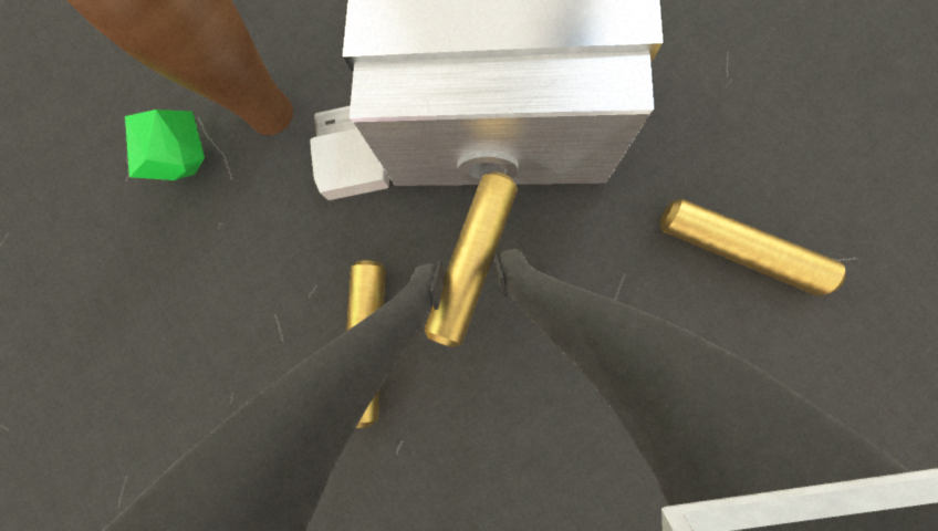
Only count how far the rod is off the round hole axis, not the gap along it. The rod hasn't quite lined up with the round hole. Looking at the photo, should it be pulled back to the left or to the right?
It should be pulled back to the left.
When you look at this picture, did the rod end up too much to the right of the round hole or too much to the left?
right
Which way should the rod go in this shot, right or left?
It should go left.
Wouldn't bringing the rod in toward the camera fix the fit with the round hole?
No
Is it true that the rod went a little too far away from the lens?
No
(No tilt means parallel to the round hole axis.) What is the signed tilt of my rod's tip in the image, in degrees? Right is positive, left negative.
19°
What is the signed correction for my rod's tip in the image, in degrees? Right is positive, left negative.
-19°
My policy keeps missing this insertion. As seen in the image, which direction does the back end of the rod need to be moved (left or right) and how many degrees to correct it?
Right, 19 degrees
